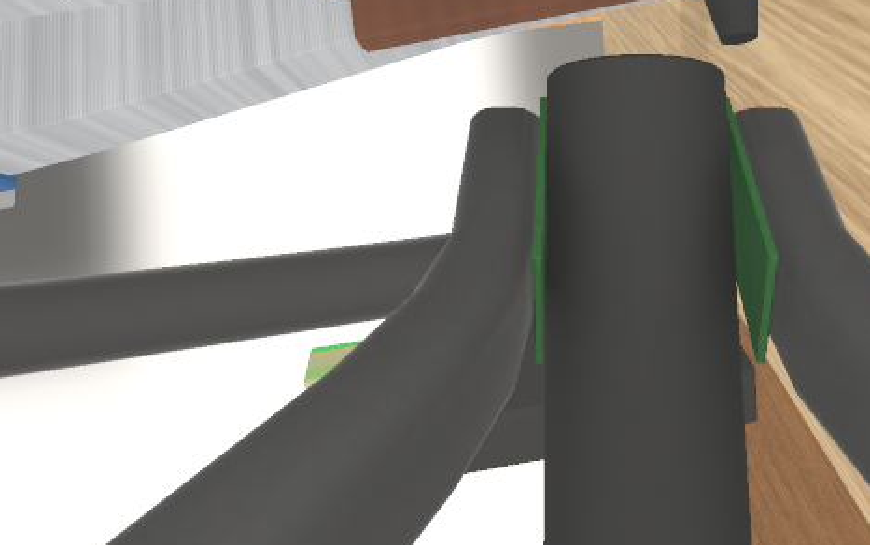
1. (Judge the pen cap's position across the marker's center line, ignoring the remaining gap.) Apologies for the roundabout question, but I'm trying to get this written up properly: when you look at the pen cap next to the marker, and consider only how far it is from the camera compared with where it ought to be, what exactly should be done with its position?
Move it farther from the camera

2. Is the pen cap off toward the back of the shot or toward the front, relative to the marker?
Toward the front

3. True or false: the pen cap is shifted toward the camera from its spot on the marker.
True

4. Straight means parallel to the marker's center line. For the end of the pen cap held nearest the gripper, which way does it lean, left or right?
left

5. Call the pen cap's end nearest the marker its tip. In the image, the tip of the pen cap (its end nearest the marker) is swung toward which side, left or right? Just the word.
right

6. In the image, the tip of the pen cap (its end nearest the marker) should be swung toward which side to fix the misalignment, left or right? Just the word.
left

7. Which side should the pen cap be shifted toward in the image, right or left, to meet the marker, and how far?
Right, 10.3 mm
